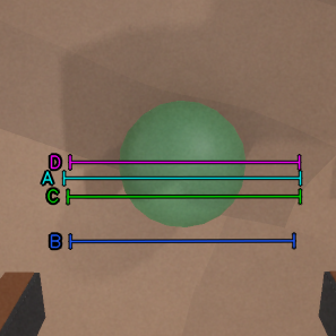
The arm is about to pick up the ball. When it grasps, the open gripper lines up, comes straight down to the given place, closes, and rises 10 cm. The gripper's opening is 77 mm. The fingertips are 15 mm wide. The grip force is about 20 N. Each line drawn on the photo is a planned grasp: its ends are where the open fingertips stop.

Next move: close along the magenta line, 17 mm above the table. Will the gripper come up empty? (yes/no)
no
